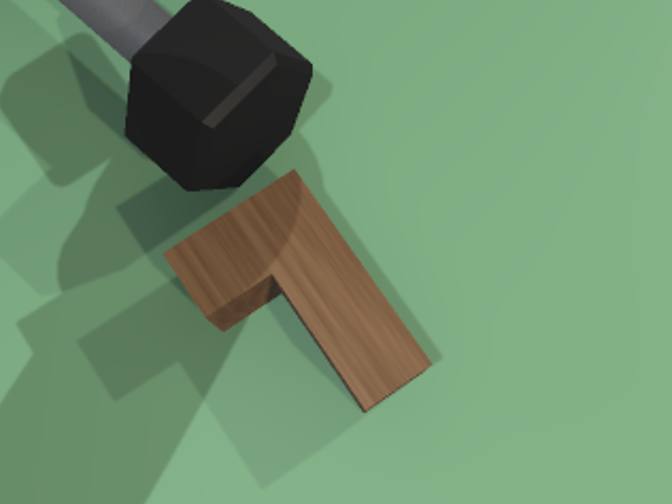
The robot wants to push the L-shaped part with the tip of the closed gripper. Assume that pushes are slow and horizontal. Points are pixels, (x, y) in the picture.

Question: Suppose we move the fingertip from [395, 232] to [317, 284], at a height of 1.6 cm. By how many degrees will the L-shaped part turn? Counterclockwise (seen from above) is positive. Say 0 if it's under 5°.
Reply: 0
